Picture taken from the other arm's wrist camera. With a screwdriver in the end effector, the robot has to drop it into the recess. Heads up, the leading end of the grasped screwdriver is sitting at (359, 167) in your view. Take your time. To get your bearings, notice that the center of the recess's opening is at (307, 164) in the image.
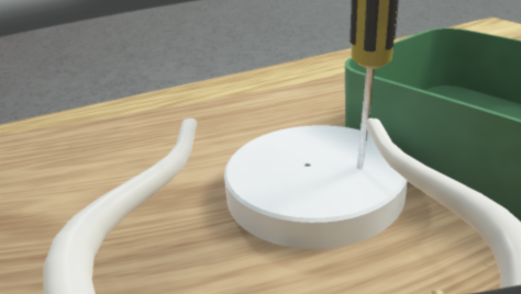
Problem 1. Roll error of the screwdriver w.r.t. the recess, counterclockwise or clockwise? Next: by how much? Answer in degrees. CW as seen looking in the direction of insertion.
Unclear from this view: probably between 37° clockwise and 34° counterclockwise. A closer look or another angle would help.
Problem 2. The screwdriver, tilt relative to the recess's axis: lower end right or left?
Left
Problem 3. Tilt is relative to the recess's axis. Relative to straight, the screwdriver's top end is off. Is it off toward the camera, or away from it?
toward
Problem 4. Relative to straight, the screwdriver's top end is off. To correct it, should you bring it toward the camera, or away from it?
away
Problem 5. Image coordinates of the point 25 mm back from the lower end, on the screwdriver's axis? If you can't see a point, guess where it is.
(364, 128)
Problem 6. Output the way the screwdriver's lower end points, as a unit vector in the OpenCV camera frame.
[0.09, 0.84, 0.53]
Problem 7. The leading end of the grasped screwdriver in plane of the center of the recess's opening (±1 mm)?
Yes
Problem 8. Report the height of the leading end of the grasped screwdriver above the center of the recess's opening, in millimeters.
0.5
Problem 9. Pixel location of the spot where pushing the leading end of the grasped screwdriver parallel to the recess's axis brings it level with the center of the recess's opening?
(359, 168)
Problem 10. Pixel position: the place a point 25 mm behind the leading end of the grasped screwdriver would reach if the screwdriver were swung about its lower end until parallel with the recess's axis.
(361, 121)
